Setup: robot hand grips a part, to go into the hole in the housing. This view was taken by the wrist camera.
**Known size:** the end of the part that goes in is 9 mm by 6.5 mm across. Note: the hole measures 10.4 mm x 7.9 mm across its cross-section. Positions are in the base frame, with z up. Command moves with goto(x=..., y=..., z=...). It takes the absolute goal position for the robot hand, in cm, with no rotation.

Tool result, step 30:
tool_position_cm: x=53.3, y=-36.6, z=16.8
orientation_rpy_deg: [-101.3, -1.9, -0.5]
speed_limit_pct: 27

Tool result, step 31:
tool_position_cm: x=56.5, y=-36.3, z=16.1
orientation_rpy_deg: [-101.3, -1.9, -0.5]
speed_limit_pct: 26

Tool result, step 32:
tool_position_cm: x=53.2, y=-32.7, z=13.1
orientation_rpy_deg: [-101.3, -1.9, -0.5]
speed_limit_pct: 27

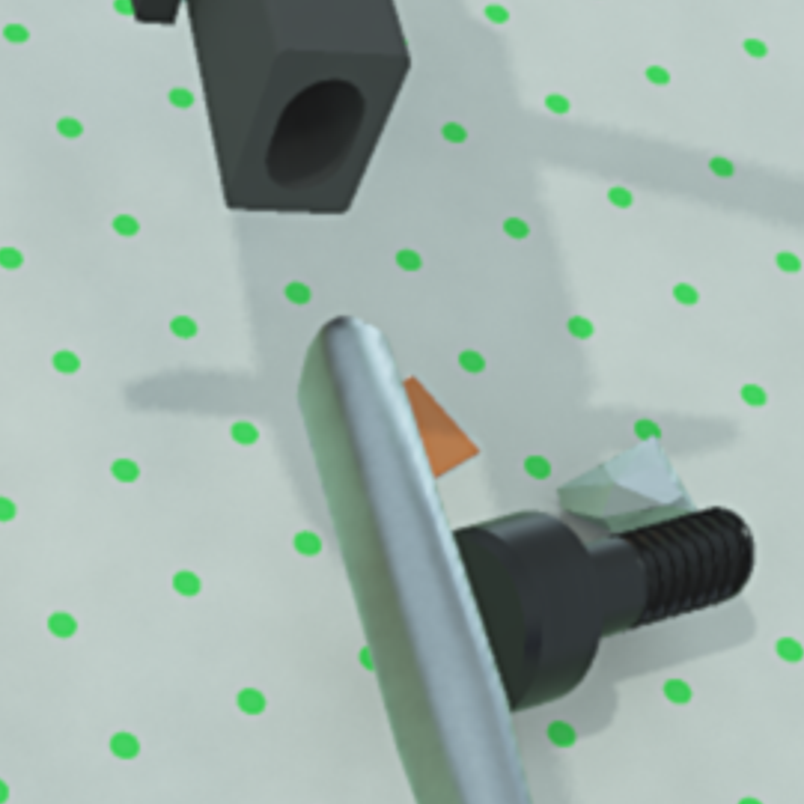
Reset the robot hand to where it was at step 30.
goto(x=53.3, y=-36.6, z=16.8)
